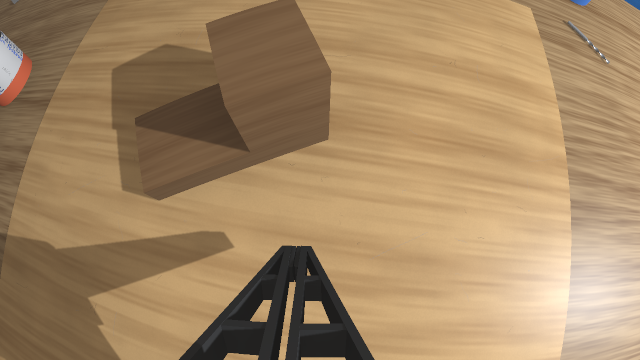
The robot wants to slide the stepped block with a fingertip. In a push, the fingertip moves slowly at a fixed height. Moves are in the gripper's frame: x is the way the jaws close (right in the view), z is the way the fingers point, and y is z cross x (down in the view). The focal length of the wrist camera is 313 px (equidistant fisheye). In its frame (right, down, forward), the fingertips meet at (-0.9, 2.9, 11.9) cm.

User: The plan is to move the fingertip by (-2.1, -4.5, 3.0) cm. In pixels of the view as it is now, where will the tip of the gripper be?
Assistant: (252, 128)

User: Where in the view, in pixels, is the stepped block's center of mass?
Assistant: (246, 102)

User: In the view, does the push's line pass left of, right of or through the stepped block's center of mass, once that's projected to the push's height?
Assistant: Through it

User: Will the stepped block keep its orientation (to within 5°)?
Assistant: Yes.
